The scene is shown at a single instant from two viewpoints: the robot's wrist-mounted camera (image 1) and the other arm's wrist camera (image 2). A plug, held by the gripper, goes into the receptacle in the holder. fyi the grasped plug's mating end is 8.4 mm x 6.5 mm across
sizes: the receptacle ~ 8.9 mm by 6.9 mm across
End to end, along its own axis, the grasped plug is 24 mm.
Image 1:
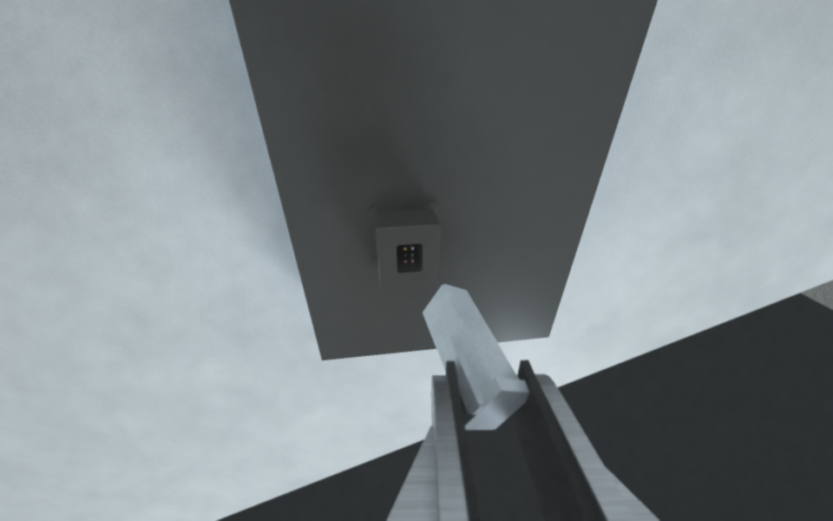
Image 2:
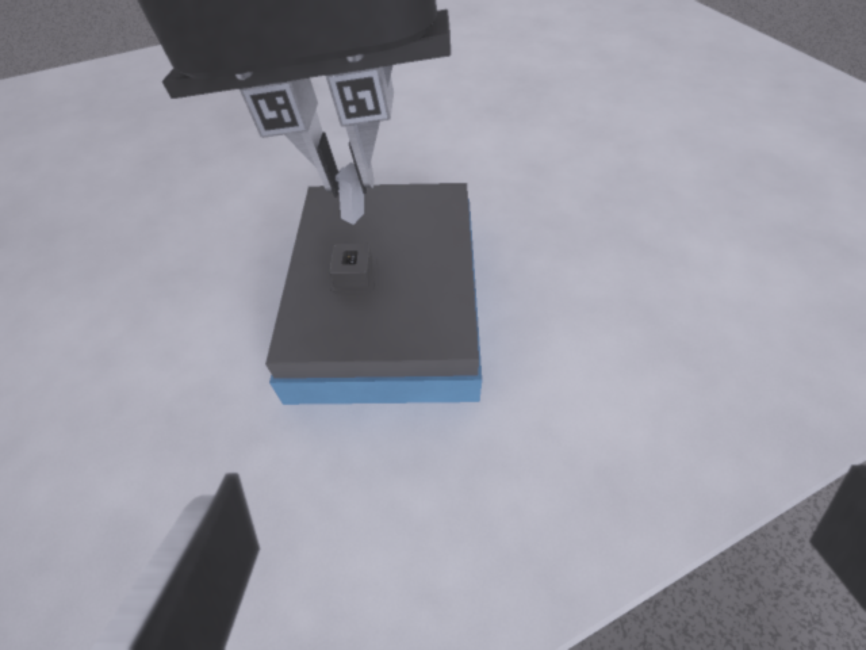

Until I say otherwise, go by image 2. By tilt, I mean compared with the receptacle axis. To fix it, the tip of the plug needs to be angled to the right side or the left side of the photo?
It needs to be angled to the right side.
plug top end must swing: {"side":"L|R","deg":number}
{"side":"L","deg":6.4}
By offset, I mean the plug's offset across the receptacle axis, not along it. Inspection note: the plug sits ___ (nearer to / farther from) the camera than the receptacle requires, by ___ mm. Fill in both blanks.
Farther from, 1.7 mm
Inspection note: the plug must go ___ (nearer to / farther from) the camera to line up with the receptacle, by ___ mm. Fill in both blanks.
Nearer to, 1.7 mm
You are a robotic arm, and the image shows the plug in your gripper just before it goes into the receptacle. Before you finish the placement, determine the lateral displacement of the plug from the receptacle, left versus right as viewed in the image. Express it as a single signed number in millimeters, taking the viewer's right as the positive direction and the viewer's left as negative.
+5.3 mm
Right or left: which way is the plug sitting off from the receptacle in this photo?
right
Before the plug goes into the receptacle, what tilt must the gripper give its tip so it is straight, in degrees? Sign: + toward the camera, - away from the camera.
+7.0°
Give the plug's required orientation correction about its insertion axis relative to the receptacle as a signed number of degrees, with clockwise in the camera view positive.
-29.3°
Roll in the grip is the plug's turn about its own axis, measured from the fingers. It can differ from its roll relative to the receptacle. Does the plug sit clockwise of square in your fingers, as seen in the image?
Yes
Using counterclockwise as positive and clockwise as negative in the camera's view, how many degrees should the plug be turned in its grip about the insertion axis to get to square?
+30.6°
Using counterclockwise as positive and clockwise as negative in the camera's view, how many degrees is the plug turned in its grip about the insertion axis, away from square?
-30.6°
